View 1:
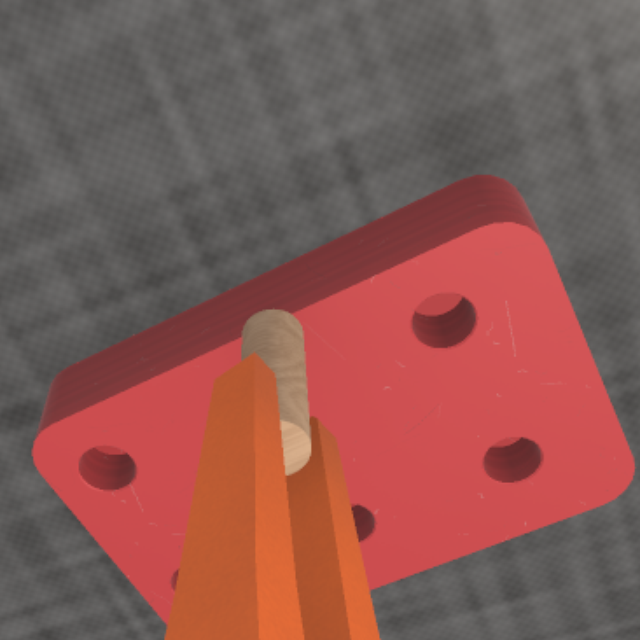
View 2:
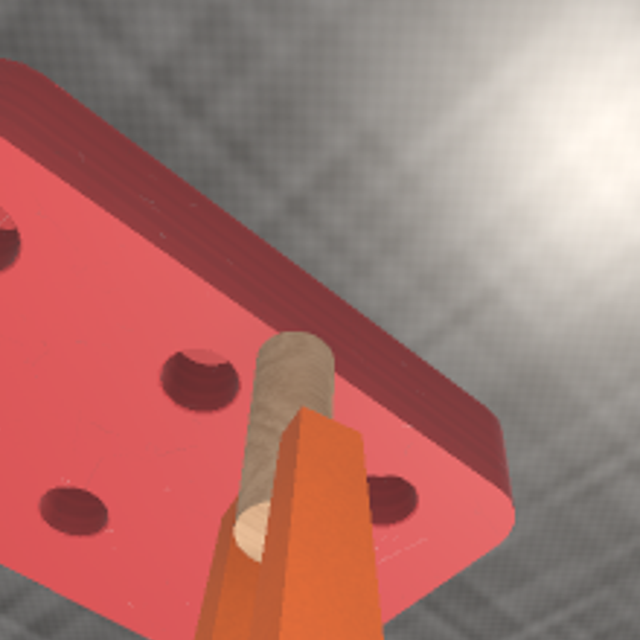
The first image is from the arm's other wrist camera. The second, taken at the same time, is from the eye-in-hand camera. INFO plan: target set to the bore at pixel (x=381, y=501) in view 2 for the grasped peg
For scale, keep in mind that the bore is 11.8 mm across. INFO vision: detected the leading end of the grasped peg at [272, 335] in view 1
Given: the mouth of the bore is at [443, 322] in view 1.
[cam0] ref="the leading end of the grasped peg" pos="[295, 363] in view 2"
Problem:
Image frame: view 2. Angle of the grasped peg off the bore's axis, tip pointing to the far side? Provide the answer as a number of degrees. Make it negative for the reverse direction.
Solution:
0

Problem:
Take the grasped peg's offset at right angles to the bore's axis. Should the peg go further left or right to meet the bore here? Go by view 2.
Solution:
right

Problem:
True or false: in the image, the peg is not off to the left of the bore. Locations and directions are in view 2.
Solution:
False

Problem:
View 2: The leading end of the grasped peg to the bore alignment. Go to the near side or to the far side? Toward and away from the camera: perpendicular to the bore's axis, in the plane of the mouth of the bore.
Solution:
far side

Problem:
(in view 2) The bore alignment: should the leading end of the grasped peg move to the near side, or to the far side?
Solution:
far side
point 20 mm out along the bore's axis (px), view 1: [461, 382]
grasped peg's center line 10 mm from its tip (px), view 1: [273, 365]
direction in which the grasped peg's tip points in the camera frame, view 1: [0.01, -0.59, 0.81]
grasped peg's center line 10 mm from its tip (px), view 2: [292, 406]
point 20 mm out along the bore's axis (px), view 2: [383, 593]
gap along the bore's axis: 1 mm
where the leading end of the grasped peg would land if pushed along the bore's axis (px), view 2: [296, 358]
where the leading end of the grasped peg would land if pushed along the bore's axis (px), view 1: [272, 332]
